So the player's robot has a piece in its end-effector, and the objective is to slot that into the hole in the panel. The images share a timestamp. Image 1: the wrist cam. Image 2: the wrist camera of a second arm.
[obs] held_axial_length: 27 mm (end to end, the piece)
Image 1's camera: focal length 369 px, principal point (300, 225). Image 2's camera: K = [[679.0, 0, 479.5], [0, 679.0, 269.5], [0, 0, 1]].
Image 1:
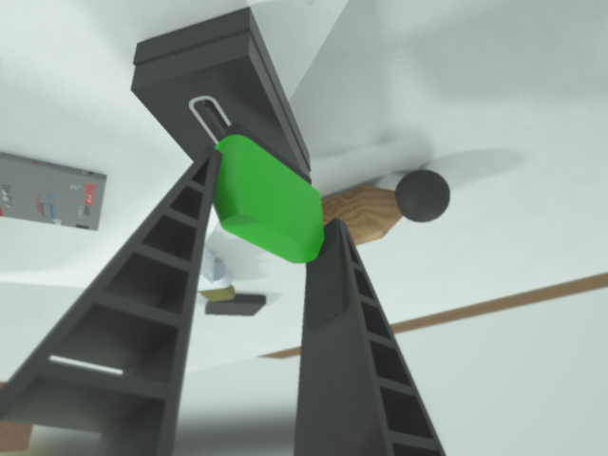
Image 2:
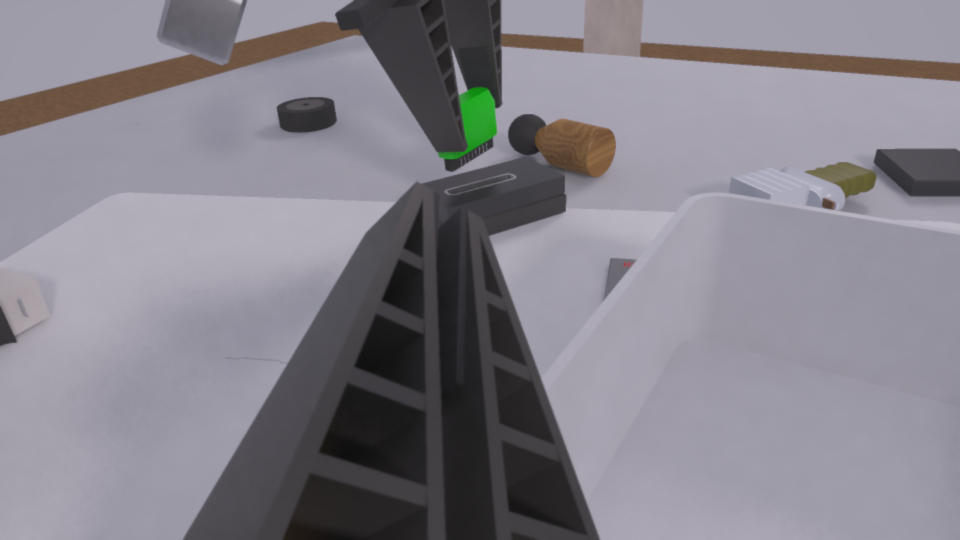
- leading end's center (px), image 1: (272, 156)
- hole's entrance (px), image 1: (227, 140)
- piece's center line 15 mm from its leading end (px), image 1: (272, 200)
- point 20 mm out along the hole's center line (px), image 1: (225, 198)
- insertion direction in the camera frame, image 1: [-0.07, -0.88, 0.47]
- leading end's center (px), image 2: (470, 158)
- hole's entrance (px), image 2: (481, 184)
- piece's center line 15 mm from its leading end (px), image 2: (466, 125)
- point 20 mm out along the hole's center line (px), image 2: (478, 139)
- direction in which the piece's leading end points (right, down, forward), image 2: [0.10, 0.85, 0.52]
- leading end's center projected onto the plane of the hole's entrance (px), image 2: (471, 174)
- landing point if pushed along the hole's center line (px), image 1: (271, 135)
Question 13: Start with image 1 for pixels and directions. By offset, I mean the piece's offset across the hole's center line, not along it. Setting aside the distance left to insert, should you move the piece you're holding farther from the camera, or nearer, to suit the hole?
Farther
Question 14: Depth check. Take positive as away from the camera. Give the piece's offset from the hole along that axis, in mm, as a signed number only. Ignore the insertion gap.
-2.6
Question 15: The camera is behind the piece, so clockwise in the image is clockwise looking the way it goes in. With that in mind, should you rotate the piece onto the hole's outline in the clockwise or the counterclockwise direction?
Rotate it in the clockwise direction.
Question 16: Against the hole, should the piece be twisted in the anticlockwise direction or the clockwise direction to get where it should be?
clockwise
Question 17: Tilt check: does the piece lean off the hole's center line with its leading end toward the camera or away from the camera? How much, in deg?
3° away
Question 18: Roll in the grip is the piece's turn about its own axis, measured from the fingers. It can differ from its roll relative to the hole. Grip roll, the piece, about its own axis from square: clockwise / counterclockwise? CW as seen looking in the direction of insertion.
clockwise
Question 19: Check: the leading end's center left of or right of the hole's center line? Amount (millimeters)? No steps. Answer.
12.6 mm right
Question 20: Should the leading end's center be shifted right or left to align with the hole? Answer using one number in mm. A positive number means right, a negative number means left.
-12.6
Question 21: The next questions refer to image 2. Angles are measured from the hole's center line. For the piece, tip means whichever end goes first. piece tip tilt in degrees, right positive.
3
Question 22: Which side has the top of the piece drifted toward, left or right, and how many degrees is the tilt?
Left, 3°
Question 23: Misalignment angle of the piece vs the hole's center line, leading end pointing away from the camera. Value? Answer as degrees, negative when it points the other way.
+2
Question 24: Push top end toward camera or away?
away
